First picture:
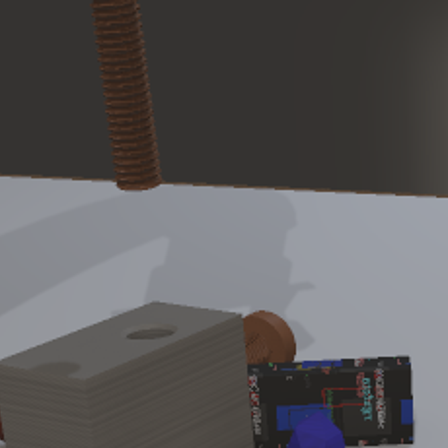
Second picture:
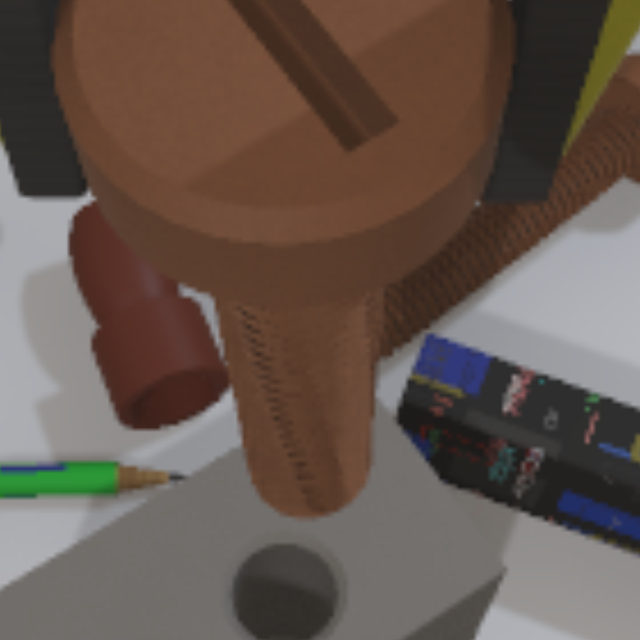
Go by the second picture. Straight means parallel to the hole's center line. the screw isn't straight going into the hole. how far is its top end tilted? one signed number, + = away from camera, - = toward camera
-5°

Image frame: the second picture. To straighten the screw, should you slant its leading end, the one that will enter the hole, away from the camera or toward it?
toward

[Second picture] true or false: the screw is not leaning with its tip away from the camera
false

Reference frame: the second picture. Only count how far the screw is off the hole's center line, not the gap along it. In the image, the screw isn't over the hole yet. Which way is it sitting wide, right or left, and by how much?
Right, 3 mm

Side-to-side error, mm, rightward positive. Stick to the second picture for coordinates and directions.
3 mm

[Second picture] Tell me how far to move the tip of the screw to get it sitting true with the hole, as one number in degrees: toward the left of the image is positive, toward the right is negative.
2°

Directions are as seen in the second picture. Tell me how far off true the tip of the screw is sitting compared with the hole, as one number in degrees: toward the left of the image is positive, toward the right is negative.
-2°

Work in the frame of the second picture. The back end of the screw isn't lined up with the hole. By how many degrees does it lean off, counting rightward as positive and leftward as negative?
-2°

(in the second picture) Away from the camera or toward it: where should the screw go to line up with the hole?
Toward it
